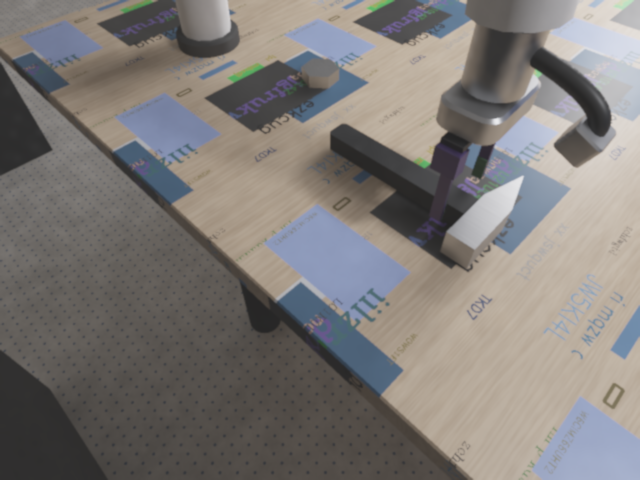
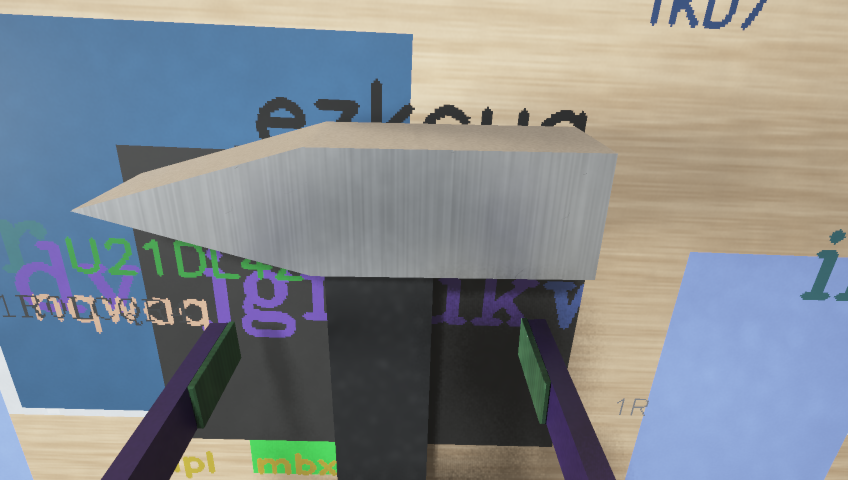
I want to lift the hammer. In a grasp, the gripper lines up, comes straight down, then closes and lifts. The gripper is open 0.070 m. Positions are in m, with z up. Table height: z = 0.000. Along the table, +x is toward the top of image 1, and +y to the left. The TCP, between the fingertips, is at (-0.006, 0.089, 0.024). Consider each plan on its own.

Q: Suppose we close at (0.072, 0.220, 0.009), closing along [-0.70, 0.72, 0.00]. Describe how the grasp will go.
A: A finger hits the hammer on the way in.

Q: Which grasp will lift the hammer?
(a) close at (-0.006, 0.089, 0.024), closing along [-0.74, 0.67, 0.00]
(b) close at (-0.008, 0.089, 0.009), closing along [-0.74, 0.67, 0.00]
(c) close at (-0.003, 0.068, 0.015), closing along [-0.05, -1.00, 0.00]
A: (b)
